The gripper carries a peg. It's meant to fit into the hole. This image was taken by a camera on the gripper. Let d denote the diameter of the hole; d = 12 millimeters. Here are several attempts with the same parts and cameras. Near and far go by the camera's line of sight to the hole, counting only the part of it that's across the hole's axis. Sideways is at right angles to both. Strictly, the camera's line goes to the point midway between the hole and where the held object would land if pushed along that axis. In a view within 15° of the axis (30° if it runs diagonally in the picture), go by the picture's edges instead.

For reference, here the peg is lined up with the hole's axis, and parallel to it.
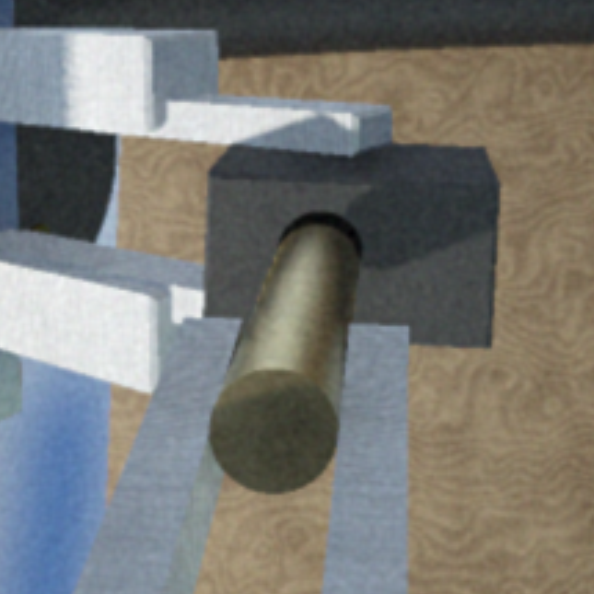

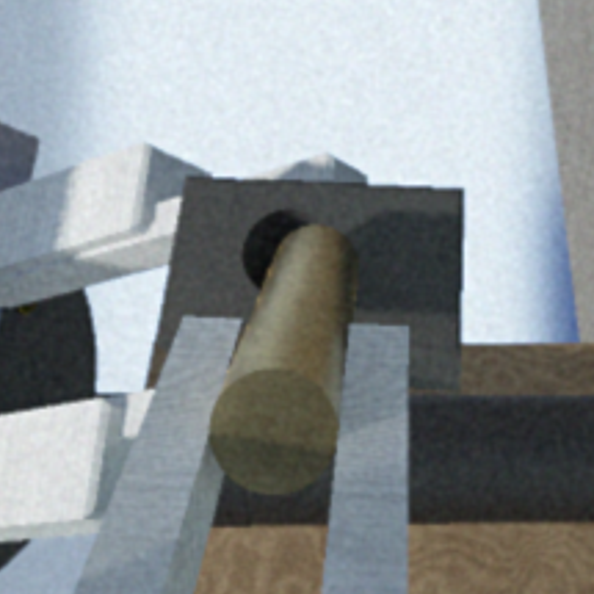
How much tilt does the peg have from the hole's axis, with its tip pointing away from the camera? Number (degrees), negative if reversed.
32

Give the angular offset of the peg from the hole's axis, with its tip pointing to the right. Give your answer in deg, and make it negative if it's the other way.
13

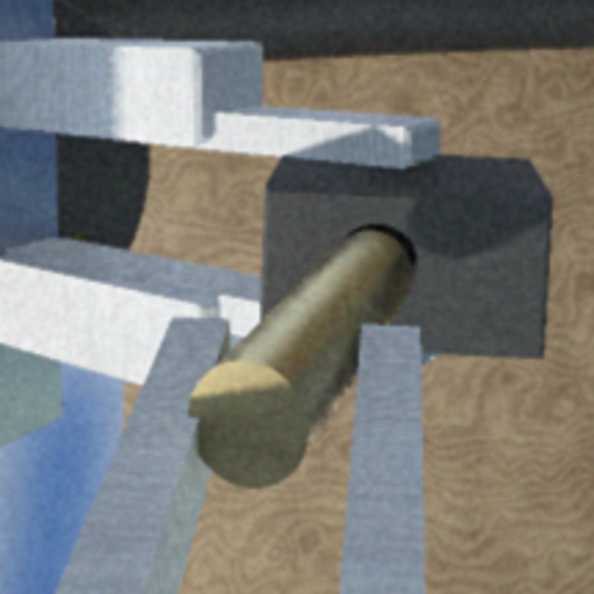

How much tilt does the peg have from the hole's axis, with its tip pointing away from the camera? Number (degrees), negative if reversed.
0

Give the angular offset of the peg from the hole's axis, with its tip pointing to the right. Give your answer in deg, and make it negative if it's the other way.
13

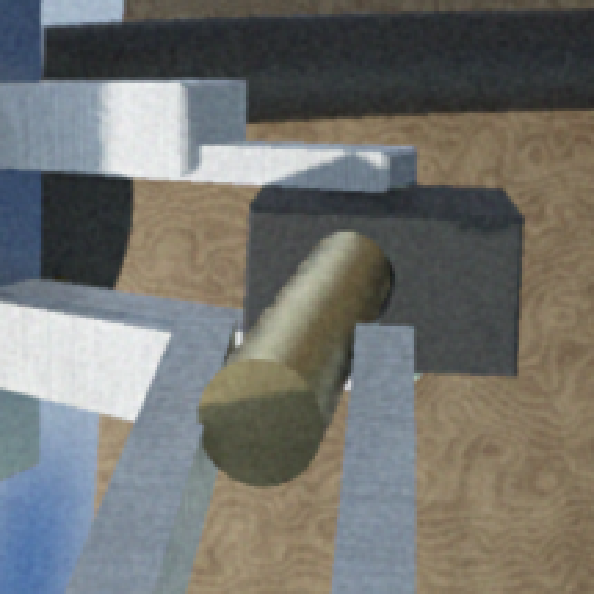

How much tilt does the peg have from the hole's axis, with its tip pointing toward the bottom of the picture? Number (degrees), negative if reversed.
-2

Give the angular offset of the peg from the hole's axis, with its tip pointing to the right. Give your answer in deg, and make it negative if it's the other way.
8

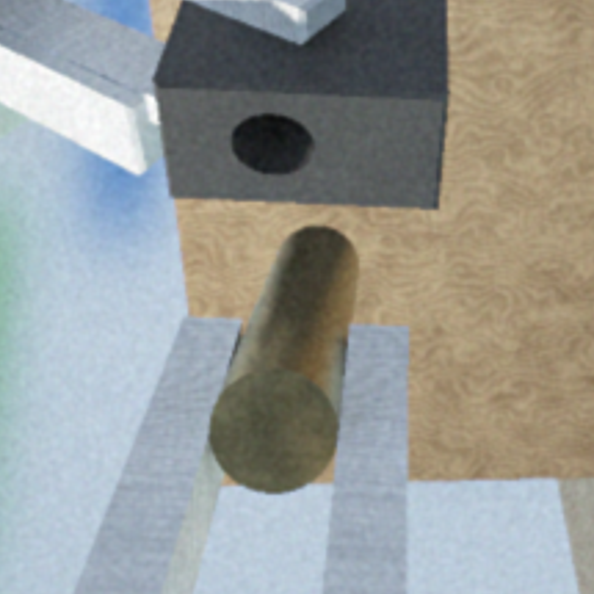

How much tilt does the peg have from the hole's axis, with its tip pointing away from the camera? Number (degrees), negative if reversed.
32

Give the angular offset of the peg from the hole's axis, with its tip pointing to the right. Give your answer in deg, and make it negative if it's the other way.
4
